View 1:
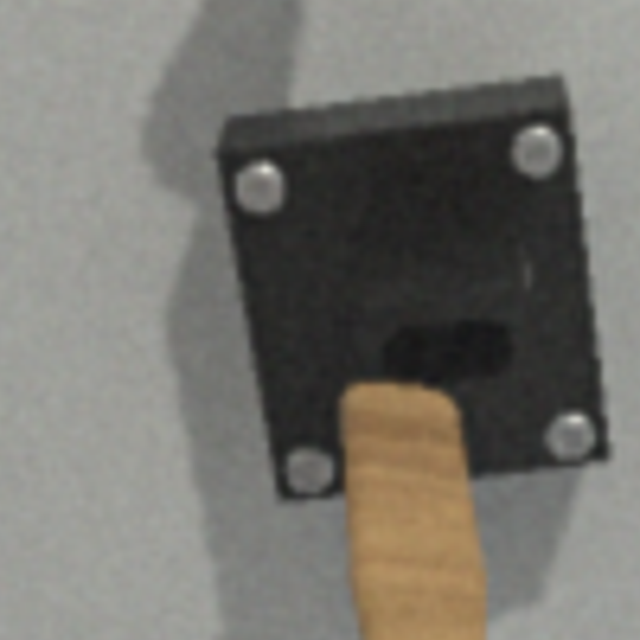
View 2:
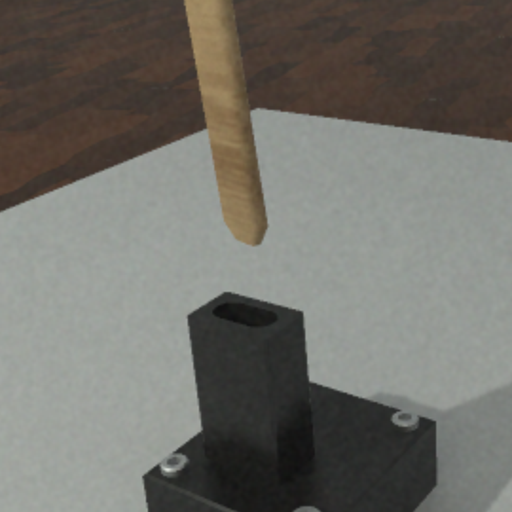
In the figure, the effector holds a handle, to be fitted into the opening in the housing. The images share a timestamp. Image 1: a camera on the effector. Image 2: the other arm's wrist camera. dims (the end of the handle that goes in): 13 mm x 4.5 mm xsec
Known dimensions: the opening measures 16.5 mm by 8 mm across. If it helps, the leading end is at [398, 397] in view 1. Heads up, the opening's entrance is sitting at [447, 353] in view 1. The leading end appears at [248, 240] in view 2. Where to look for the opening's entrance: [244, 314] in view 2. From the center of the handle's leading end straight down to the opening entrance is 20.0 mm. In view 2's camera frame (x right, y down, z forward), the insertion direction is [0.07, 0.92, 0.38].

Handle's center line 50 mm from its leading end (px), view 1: [416, 566]
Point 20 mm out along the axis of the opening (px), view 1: [449, 412]
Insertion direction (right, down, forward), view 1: [-0.03, -0.41, 0.91]
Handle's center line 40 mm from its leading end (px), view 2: [216, 52]
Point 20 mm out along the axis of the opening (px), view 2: [236, 231]
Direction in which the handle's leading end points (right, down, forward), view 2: [0.13, 0.92, 0.37]
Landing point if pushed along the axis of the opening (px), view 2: [257, 325]
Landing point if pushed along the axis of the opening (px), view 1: [400, 338]
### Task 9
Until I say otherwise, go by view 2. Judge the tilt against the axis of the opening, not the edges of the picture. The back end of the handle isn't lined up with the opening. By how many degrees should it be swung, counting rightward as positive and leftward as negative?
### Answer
+4°
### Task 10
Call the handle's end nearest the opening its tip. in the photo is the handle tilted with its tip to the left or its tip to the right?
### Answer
right
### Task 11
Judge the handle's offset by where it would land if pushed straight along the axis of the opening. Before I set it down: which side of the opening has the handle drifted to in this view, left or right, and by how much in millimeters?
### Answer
Right, 2.4 millimeters
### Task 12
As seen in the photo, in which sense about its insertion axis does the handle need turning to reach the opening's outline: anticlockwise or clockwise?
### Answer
anticlockwise
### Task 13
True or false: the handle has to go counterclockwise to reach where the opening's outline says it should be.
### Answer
True.
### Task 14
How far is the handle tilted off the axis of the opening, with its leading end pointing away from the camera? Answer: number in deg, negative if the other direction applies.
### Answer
0
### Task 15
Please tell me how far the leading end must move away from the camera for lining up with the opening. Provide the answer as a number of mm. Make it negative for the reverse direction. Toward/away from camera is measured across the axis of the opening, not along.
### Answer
5.7
